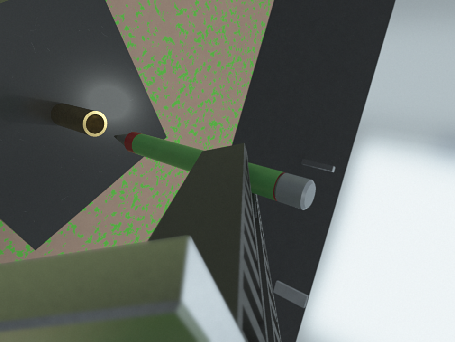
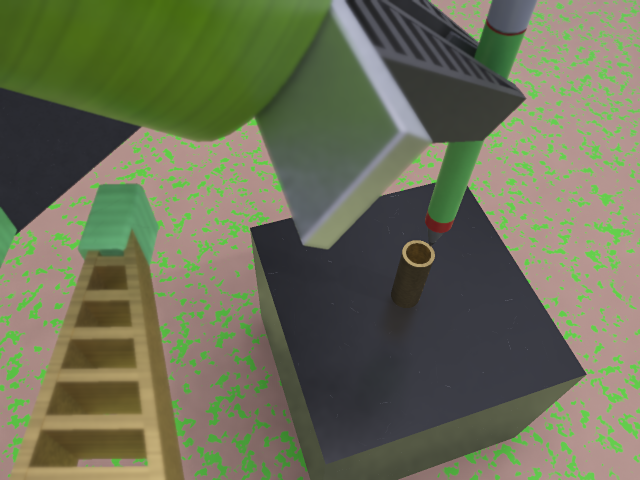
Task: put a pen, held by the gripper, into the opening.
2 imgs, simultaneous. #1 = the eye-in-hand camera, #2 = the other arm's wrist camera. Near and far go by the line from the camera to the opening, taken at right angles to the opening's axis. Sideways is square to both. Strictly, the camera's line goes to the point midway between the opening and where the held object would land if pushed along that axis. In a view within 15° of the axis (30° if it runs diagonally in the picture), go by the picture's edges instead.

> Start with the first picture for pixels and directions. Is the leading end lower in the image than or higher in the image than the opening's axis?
Lower
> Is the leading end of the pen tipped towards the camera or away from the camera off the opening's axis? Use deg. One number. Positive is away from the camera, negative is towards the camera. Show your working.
Leading end at [114, 136]
50 mm back along its center line: [178, 155]
If it were straight, that would be at [178, 155]
The difference has a component of 0.0 px towards the camera
At about 1.53 px/mm, that's 0.0 / 1.53 = 0.0 mm
Its rear end leans asin(0.0 / 50) = 0° that way
Final answer: 0
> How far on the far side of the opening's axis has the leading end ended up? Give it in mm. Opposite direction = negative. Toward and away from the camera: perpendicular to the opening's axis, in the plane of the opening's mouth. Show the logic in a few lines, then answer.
The first picture: leading end at [114, 136], opening at [95, 123]
The second picture: leading end at [430, 245], opening at [418, 253]
Let g be the gap along the axis, d the offset away from the first picture's camera, and s the offset downward in the first picture
s ≈ 3.6 mm
In the first picture it looks 11.1 mm out along the axis: 0.52 g + 0.86 d - 0.02 s = 11.1
In the second picture it looks 4.7 mm out along the axis: 0.58 g - 0.16 d - 0.8 s = 4.7
Solving: g = 14.3 mm, d = 4.4 mm
Final answer: 4.4
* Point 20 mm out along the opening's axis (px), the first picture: [116, 129]
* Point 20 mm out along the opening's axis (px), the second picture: [427, 226]
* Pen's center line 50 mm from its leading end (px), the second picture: [458, 162]
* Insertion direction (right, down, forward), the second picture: [-0.03, 0.57, 0.82]
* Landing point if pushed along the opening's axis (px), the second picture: [424, 263]
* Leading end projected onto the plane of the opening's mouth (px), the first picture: [100, 132]
